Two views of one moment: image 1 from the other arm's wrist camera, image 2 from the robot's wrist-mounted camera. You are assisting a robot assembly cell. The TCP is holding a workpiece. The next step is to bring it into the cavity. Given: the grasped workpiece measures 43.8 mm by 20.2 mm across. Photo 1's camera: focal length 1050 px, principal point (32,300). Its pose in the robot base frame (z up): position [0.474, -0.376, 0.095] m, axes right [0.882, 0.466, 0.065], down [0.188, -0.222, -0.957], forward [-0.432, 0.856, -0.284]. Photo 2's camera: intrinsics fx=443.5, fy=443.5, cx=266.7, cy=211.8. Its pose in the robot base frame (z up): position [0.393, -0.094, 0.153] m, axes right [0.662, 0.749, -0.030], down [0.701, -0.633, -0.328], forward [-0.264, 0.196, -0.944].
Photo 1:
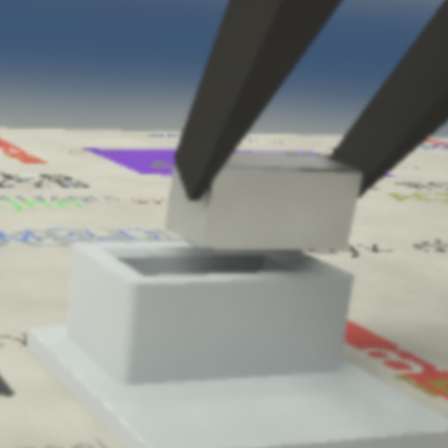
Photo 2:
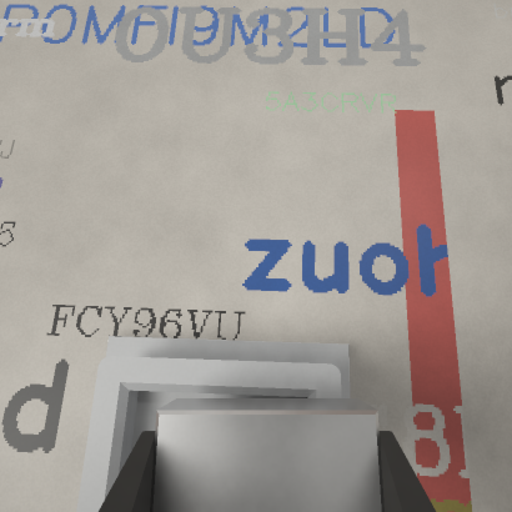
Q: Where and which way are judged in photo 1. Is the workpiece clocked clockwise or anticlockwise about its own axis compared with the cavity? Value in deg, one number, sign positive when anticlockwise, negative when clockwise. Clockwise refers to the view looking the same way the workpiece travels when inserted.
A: 2
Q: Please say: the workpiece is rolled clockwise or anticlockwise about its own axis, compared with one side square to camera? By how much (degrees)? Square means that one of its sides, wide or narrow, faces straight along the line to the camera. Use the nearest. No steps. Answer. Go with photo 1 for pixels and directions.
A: Anticlockwise, 34°
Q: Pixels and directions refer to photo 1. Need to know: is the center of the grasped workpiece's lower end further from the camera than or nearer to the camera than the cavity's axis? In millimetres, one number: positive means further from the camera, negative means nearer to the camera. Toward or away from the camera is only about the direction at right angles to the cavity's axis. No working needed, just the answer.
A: 8.0
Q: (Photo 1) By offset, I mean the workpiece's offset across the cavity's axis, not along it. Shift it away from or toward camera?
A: Toward
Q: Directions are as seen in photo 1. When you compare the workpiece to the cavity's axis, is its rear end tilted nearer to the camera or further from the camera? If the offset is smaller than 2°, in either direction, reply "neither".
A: neither
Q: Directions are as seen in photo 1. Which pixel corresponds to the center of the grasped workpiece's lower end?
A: (254,240)
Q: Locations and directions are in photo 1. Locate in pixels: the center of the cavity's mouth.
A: (210,259)
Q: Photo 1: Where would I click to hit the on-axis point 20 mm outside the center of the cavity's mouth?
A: (219,183)
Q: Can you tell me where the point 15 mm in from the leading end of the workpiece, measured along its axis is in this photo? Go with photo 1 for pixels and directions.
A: (264,185)
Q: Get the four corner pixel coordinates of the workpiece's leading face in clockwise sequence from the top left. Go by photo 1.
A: (167,230), (301,231), (342,251), (202,250)
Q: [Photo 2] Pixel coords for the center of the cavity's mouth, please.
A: (213,444)
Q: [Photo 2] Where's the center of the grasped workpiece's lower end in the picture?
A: (267,444)
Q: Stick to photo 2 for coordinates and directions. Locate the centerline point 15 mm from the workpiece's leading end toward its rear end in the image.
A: (267,459)
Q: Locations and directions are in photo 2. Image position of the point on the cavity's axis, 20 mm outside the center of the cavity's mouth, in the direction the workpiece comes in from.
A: (199,461)
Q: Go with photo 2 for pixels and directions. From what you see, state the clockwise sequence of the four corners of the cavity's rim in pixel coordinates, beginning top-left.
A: (126,390), (308,397), (308,503), (113,494)
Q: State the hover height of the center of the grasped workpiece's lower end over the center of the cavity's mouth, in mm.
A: 4.5 mm
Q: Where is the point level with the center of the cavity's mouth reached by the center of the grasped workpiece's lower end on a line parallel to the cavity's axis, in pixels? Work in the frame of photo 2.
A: (267,441)
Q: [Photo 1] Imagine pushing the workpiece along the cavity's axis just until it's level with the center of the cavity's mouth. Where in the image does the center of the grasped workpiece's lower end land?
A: (252,257)
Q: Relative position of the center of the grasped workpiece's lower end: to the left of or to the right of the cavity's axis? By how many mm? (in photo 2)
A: Right, 13.4 mm
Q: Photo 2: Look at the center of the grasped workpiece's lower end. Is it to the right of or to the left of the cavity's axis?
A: Right
